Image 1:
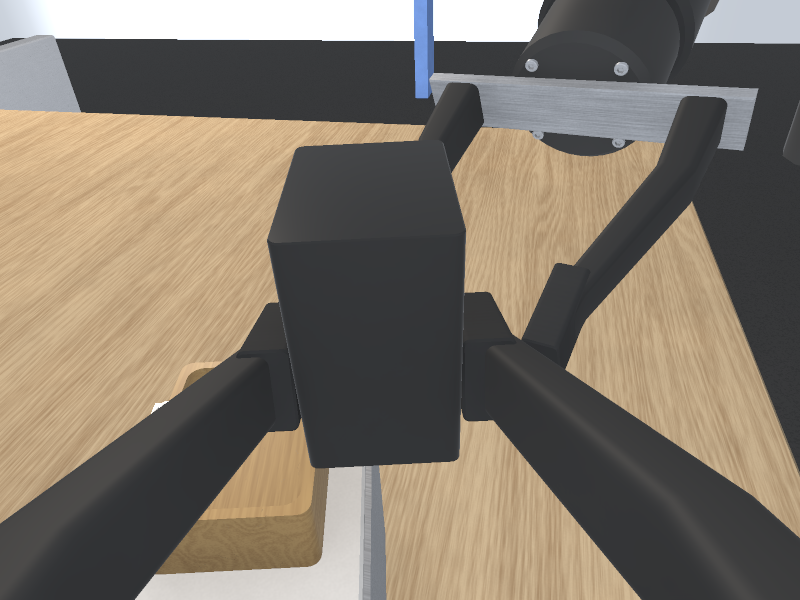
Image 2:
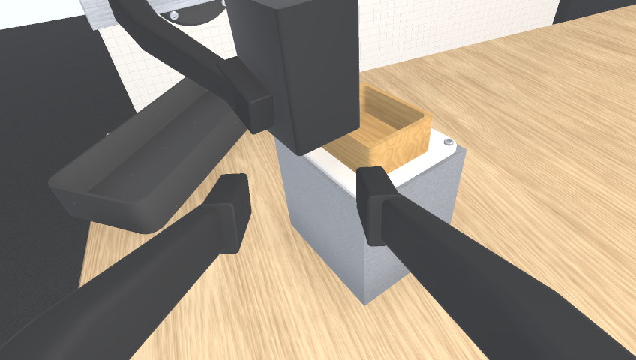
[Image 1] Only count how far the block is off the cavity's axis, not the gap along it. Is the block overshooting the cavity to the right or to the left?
right

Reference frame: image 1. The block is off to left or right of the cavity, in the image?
Right
